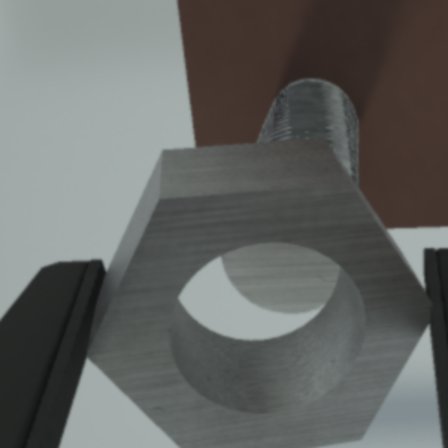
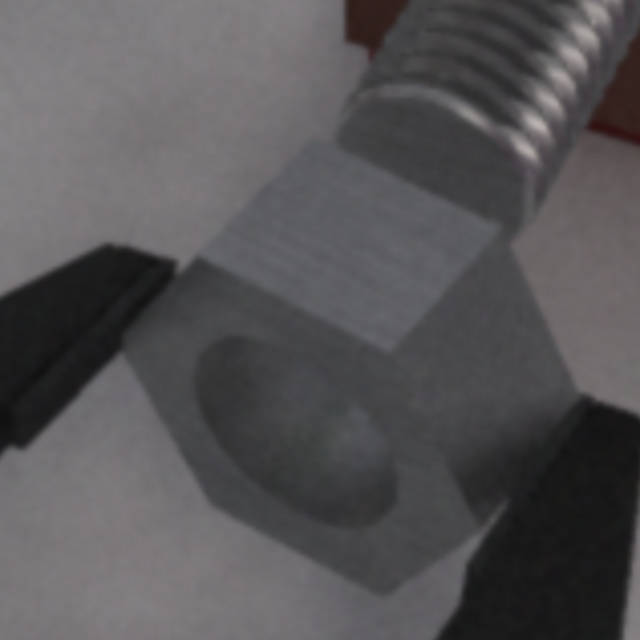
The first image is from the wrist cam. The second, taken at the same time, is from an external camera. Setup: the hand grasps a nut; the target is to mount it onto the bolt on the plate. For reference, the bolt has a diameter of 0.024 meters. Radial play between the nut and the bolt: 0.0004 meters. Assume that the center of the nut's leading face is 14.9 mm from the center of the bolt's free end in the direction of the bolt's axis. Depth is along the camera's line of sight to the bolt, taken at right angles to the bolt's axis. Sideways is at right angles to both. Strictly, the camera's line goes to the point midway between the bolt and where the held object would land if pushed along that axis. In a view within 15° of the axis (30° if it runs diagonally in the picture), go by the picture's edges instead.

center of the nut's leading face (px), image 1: (257, 267)
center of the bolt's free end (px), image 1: (289, 256)
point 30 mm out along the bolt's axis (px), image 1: (273, 344)
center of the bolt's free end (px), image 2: (430, 178)
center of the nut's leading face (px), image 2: (405, 312)
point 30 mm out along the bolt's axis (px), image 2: (317, 371)
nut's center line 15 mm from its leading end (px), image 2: (324, 401)
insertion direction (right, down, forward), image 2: [0.35, -0.74, 0.57]
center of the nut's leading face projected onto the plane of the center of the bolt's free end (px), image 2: (458, 219)
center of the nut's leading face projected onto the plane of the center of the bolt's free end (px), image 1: (267, 230)
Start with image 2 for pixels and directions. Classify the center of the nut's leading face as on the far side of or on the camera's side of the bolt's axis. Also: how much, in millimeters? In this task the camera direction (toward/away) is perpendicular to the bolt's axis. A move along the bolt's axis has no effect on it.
3.4 mm to the far side
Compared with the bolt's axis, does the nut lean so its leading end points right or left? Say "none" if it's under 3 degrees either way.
right
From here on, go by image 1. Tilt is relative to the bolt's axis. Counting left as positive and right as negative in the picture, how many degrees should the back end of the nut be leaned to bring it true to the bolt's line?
10°
